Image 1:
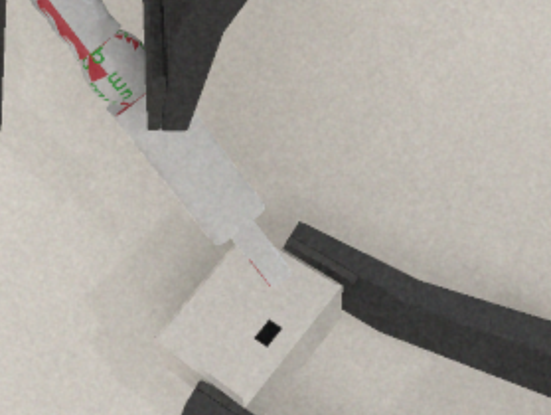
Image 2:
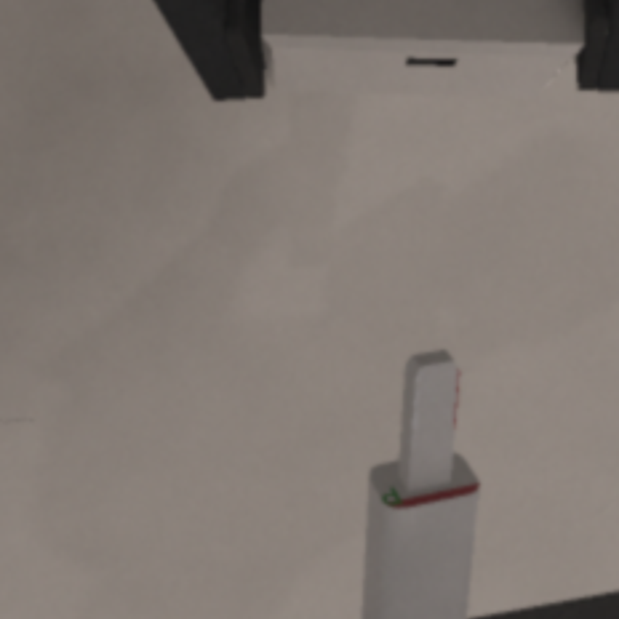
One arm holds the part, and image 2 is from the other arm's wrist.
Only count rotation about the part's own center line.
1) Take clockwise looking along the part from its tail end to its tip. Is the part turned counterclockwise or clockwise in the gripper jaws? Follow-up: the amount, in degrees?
18° counterclockwise
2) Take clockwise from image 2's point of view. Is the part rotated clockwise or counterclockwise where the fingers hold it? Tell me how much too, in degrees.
18° clockwise
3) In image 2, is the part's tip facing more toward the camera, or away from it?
Toward
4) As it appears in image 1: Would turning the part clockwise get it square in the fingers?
Yes
